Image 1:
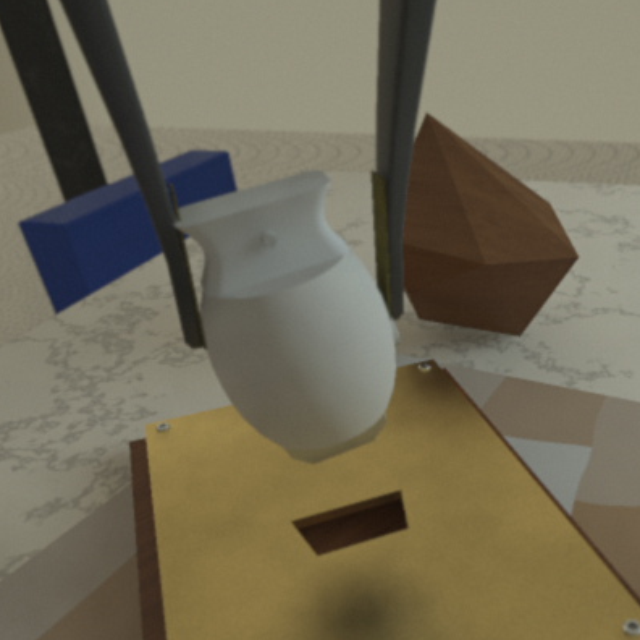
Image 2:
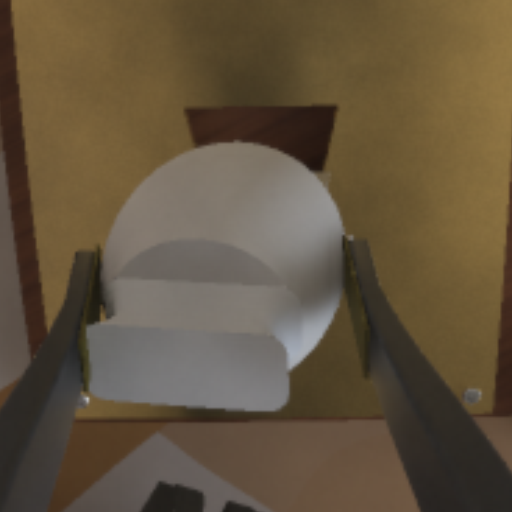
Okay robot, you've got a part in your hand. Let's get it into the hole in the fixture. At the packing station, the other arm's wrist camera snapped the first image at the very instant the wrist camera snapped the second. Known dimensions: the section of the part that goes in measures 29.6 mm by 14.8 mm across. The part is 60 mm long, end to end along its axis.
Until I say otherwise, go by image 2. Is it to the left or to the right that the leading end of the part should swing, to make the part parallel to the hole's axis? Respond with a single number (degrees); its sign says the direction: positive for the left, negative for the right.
8
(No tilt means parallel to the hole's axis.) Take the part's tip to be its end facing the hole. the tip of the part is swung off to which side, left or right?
right
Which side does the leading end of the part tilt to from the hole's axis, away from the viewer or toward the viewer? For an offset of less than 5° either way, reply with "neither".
neither
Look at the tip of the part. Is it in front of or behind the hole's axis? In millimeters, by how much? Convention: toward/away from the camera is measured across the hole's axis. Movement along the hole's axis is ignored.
0.2 mm in front
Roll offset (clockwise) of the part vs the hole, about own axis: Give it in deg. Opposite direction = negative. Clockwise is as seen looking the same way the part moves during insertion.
0
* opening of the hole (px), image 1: (355, 523)
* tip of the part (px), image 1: (338, 442)
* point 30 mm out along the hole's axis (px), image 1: (339, 430)
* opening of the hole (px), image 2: (261, 144)
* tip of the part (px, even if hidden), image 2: (254, 195)
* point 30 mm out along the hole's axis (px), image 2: (257, 203)
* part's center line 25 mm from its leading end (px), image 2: (229, 255)
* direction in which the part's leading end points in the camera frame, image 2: [0.12, -0.44, 0.89]
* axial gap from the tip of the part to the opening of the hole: 26.5 mm
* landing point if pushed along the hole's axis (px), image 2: (258, 143)
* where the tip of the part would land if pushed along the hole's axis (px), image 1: (352, 523)
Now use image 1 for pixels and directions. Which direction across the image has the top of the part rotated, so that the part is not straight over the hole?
Left
